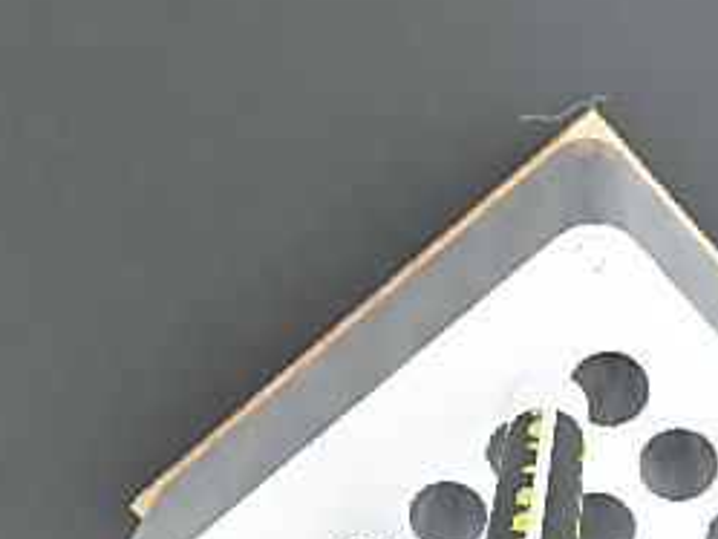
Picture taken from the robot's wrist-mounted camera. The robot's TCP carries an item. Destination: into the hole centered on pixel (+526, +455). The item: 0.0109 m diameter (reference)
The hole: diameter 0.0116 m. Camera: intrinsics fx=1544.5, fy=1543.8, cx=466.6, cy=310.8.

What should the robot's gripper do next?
Swing the item's tail end 2° right, pivoting on its leading end. Move the item 3.1 mm left and 7.9 mm away from the camera. Then guide it straight in.

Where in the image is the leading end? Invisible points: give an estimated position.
(550, 406)

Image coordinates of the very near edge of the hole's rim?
(528, 418)

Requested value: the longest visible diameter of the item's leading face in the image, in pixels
62 px

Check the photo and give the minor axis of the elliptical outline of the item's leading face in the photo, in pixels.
57 px

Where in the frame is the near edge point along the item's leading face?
(551, 377)

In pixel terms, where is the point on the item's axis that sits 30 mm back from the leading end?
(537, 497)

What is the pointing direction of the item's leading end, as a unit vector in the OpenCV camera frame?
[0.10, -0.32, 0.94]

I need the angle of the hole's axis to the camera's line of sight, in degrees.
23°

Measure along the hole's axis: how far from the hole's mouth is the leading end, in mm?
0.4 mm

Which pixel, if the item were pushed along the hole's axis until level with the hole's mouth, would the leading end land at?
(550, 405)

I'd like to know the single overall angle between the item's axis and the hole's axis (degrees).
3°
